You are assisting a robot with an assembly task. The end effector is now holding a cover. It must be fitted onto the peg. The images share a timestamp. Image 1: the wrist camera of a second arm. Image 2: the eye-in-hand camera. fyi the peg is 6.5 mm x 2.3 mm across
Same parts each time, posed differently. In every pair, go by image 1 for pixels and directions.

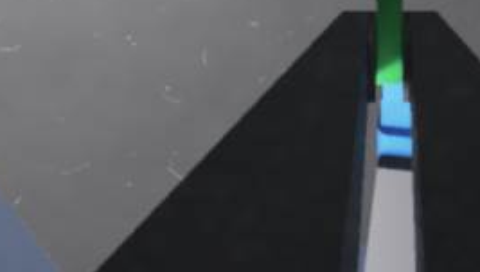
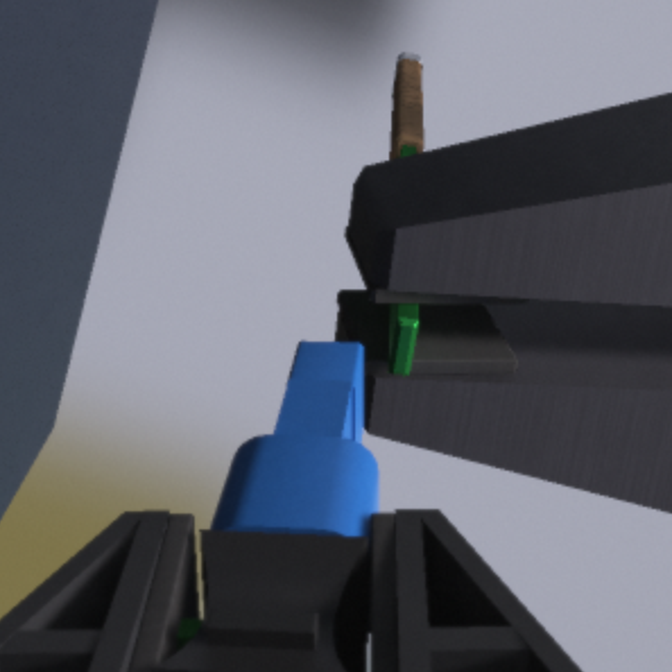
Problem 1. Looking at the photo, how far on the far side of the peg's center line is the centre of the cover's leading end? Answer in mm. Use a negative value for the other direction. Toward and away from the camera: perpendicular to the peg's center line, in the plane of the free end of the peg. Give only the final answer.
+6.9
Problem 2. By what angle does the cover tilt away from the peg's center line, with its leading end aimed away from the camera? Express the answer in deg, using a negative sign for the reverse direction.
-2
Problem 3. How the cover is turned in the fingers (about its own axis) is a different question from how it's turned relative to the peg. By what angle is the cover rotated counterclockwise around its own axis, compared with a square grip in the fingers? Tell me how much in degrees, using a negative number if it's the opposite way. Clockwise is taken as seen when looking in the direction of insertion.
0
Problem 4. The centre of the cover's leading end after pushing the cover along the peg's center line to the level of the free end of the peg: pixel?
(403, 64)

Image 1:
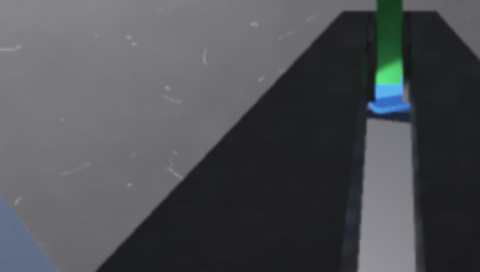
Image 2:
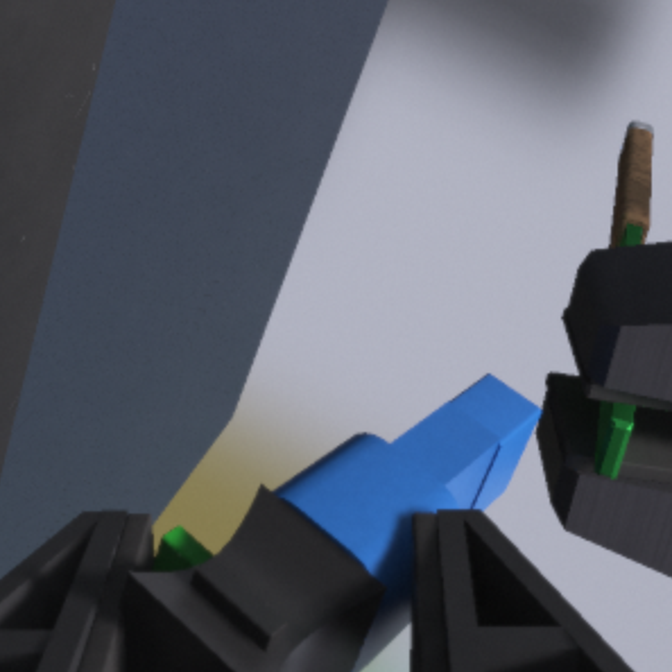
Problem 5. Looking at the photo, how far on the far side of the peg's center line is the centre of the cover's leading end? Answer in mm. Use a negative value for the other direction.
+11.3
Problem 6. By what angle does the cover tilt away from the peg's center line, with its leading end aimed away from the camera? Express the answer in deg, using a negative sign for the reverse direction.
-21
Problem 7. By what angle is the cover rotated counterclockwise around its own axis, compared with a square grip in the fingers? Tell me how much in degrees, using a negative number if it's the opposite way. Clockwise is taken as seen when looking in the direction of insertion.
-21
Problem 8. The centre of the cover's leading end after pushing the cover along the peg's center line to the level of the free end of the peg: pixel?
(390, 53)

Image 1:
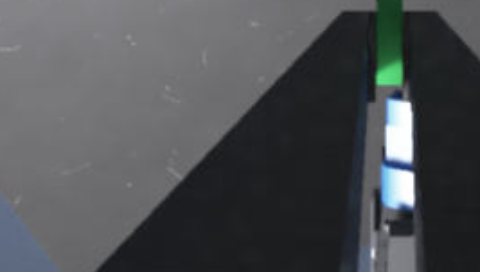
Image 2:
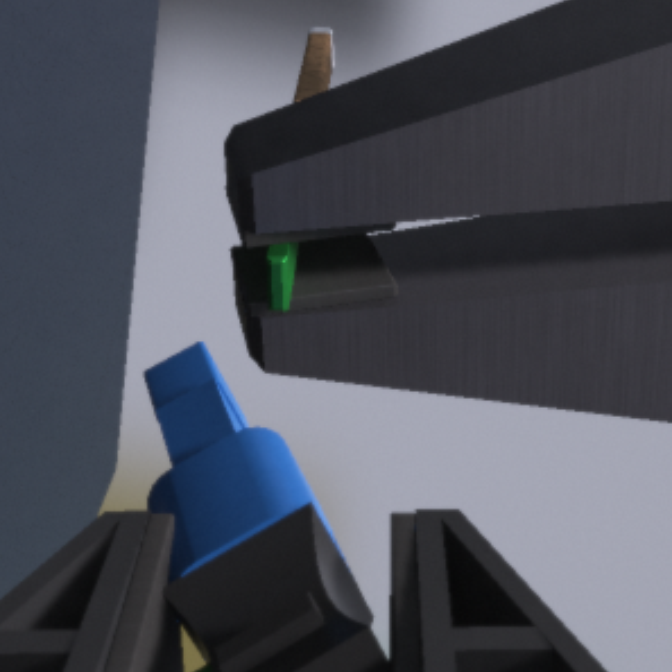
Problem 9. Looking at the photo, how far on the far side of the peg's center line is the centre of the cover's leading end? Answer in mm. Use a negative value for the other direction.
+7.5
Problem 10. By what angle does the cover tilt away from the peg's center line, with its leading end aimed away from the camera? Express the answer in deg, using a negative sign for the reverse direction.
+19
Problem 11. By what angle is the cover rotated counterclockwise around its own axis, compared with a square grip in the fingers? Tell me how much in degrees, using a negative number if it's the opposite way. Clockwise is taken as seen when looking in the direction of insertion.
+22
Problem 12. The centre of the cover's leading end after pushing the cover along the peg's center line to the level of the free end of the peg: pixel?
(409, 63)

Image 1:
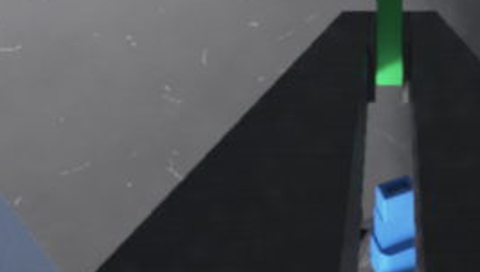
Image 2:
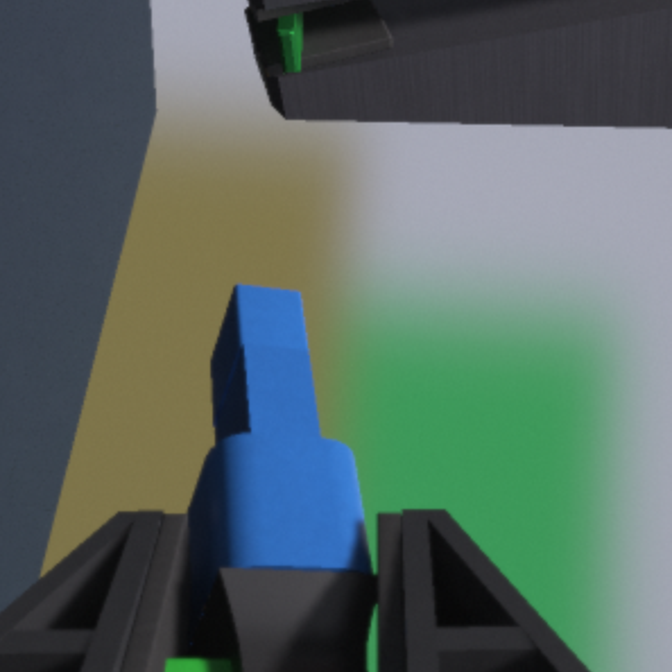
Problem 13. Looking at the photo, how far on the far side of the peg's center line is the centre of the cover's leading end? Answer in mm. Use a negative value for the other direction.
+2.1
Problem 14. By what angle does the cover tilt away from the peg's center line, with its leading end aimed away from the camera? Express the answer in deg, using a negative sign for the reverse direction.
+7
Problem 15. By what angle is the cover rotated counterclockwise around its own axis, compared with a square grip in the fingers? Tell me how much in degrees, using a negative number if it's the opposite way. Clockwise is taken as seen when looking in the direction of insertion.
-17
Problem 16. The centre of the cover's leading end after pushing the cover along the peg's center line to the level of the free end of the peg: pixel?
(398, 77)
